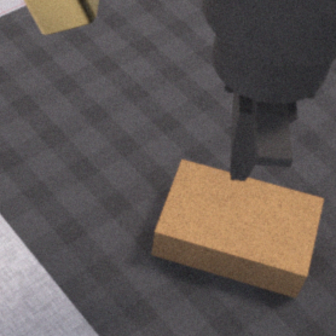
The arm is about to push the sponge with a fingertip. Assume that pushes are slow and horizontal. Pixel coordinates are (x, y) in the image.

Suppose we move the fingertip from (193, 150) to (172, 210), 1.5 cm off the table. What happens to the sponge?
It slides, and turns counterclockwise by about 30° (seen from above).
